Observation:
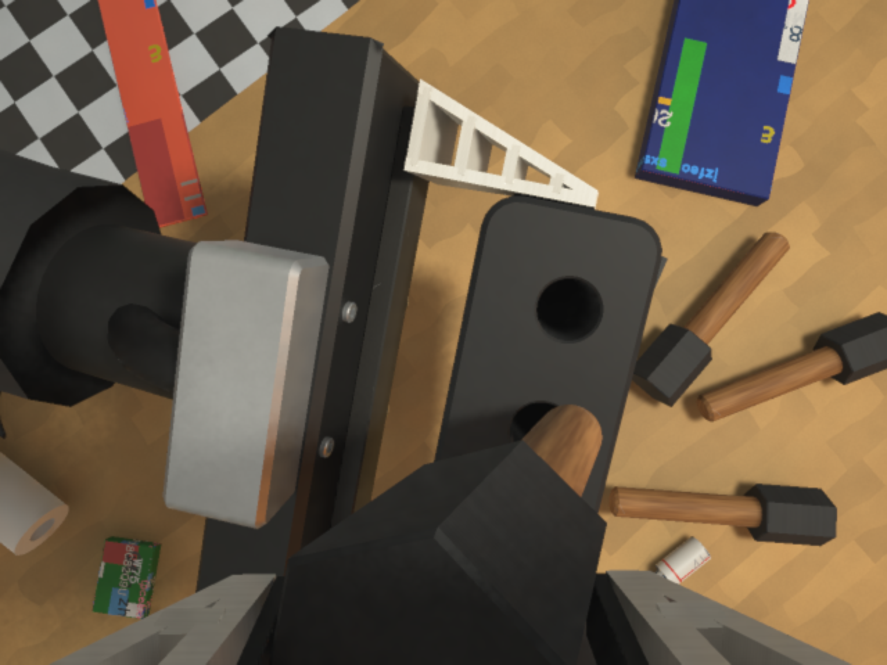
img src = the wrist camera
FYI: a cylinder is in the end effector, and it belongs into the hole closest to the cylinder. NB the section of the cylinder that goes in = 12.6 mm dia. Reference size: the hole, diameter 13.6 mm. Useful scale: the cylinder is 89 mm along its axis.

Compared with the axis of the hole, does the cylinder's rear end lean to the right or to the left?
Left
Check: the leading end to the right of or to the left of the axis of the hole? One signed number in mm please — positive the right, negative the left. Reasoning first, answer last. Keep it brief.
Leading end at (571, 433), hole at (540, 432)
Gap along the axis ≈ 9.4 mm
Pushed straight in, it lands at (565, 420)
Its miss has a component of 27.4 px to the right
Scale that way ≈ 4.56 px/mm
Offset = 27.4 / 4.56 = 6.0 mm
=> 6.0
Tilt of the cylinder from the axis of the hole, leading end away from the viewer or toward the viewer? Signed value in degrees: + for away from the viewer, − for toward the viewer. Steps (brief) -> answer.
Leading end at (571, 433)
50 mm back along its center line: (520, 511)
If it were straight, that would be at (622, 559)
The difference has a component of 66.3 px toward the viewer
At about 7.5 px/mm, that's 66.3 / 7.5 = 8.8 mm
Its rear end leans asin(8.8 / 50) = 10° that way, so its leading end points away from the viewer
=> 10
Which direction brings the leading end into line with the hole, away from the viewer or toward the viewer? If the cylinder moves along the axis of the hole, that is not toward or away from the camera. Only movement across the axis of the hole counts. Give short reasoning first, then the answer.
Leading end at (571, 433), hole at (540, 432)
Gap along the axis ≈ 9.4 mm
Pushed straight in, it lands at (565, 420)
Its miss has a component of 4.3 px toward the viewer
Scale that way ≈ 4.38 px/mm
Offset = 4.3 / 4.38 = 1.0 mm
=> Away
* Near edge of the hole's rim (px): (531, 404)
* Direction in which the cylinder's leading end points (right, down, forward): [0.33, -0.04, 0.94]
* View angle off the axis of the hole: 18°
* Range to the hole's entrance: 13.9 cm
